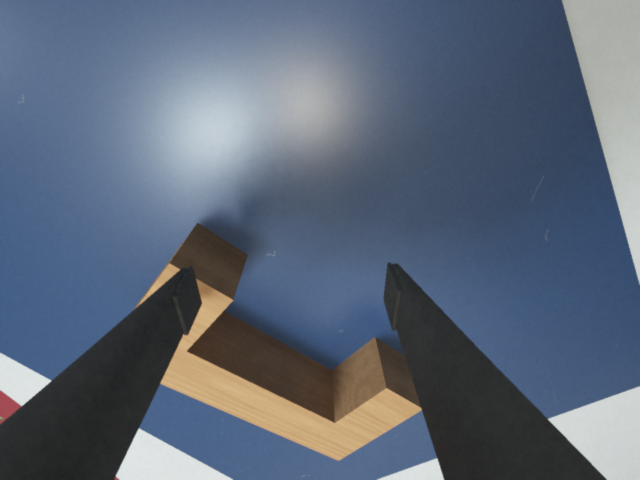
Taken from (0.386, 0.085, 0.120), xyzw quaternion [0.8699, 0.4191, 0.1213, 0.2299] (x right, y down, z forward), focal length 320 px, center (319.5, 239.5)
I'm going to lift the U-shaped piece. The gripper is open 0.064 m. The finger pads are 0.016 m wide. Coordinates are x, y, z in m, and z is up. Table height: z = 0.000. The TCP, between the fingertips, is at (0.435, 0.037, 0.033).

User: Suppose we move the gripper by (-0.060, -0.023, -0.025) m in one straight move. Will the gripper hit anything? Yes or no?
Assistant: Yes

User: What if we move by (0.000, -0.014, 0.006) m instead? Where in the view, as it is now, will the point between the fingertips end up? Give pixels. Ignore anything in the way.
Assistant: (259, 315)

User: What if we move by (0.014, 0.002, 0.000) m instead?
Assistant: (321, 304)
